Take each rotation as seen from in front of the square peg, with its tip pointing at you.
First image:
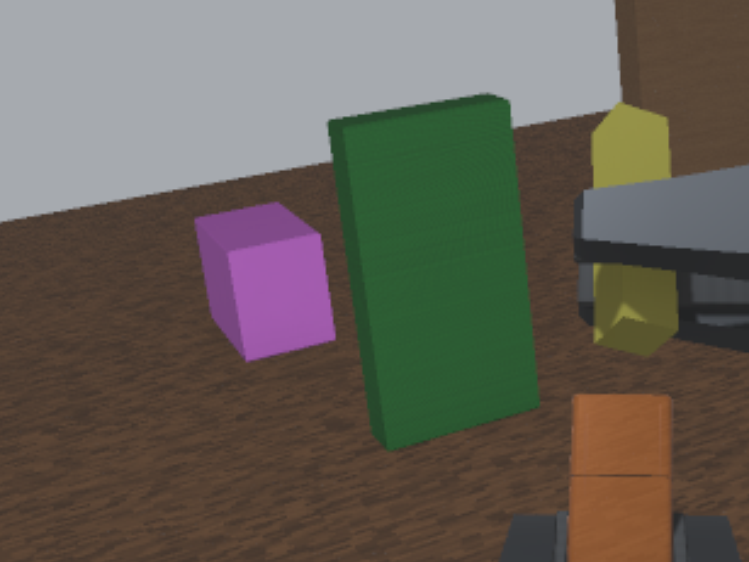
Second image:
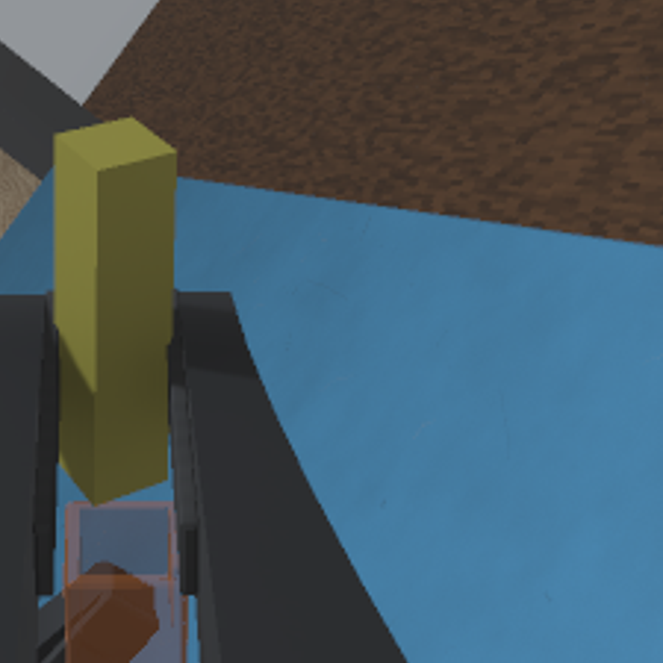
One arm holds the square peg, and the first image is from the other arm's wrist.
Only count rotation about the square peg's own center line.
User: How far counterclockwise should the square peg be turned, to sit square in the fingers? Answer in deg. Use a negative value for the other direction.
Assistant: 29
